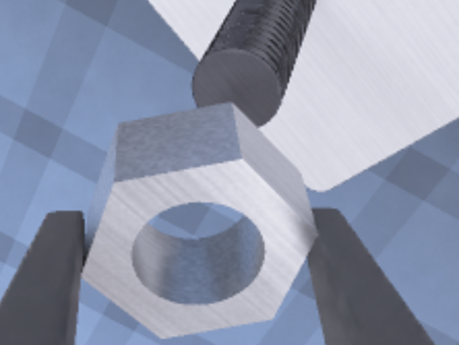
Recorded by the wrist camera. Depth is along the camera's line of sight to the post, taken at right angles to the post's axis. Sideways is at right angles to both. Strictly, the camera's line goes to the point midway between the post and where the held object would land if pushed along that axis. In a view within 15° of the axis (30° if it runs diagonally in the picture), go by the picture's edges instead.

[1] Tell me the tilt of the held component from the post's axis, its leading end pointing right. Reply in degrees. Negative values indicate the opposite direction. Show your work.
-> Leading end at (193, 191)
10 mm back along its center line: (196, 227)
If it were straight, that would be at (178, 225)
The difference has a component of 17.5 px right
At about 6.25 px/mm, that's 17.5 / 6.25 = 2.8 mm
Its rear end leans asin(2.8 / 10) = 16° that way, so its leading end points left
Answer: -16

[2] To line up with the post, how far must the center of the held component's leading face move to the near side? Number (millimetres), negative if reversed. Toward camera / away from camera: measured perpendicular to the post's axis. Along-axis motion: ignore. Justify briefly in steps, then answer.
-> Leading end at (193, 191), post at (235, 92)
Gap along the axis ≈ 37.2 mm
Pushed straight on, it lands at (237, 94)
Its miss has a component of 1.2 px to the far side
Scale that way ≈ 4.22 px/mm
Offset = 1.2 / 4.22 = 0.3 mm
Answer: 0.3
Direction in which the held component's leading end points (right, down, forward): [-0.07, -0.56, 0.83]
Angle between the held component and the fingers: 0°
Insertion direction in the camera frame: [0.22, -0.52, 0.82]
